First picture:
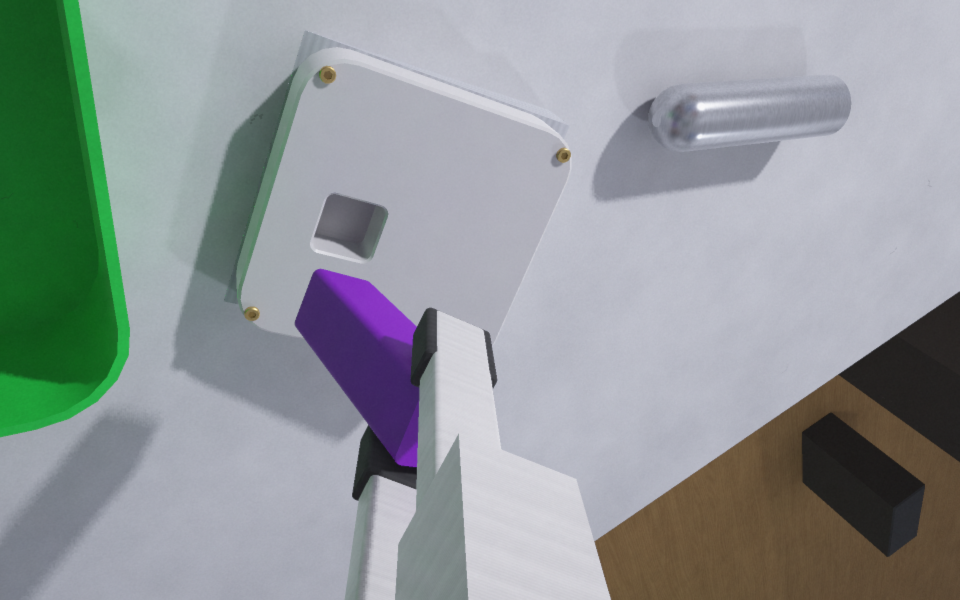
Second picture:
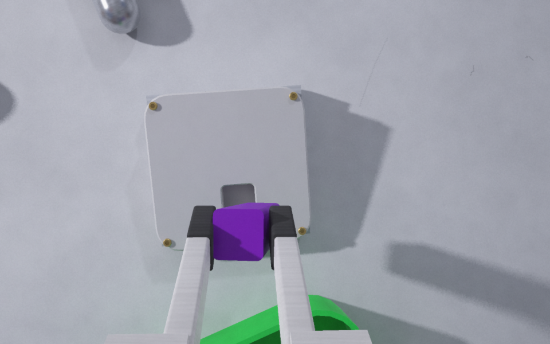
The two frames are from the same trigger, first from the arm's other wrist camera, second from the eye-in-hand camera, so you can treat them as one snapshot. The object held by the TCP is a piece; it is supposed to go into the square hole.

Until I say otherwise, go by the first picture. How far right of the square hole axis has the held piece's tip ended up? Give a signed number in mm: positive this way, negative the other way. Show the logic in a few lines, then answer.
Tip at (333, 304), square hole at (349, 229)
Gap along the axis ≈ 27.5 mm
Pushed straight in, it lands at (321, 258)
Its miss has a component of 35.0 px left
Scale that way ≈ 3.63 px/mm
Offset = 35.0 / 3.63 = 9.6 mm
=> -9.6
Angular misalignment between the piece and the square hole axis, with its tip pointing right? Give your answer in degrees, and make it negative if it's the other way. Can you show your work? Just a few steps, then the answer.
Tip at (333, 304)
50 mm back along its center line: (416, 397)
If it were straight, that would be at (364, 424)
The difference has a component of 57.0 px right
At about 5.08 px/mm, that's 57.0 / 5.08 = 11.2 mm
Its tail end leans asin(11.2 / 50) = 13° that way, so its tip points left
=> -13
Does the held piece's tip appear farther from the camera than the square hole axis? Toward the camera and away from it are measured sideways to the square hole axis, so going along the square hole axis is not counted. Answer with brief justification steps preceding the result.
Tip at (333, 304), square hole at (349, 229)
Gap along the axis ≈ 27.5 mm
Pushed straight in, it lands at (321, 258)
Its miss has a component of 20.6 px farther from the camera
Scale that way ≈ 3.28 px/mm
Offset = 20.6 / 3.28 = 6.3 mm
=> Yes
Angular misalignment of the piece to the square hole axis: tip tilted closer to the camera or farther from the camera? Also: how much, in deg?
Farther, 2°
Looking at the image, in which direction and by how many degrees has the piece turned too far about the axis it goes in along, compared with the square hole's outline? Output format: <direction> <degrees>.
clockwise 5
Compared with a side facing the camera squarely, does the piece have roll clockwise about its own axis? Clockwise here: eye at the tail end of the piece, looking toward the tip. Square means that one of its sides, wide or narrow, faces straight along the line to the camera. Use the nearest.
No
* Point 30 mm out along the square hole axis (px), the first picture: (366, 276)
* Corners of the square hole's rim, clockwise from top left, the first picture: (329, 192), (388, 209), (368, 263), (310, 248)
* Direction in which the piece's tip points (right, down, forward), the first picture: [-0.48, -0.36, 0.80]
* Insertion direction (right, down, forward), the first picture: [-0.28, -0.47, 0.84]
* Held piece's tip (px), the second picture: (262, 220)
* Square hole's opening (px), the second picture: (238, 201)
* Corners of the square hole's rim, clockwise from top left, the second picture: (221, 186), (254, 183), (256, 216), (223, 218)
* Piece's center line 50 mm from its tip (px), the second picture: (244, 230)
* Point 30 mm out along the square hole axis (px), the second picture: (238, 214)
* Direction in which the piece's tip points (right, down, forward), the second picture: [0.09, 0.04, 0.99]
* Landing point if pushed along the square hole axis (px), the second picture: (259, 208)
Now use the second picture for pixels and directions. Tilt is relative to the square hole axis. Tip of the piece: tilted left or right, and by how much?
Right by 9°
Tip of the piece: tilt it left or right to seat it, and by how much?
Left by 9°
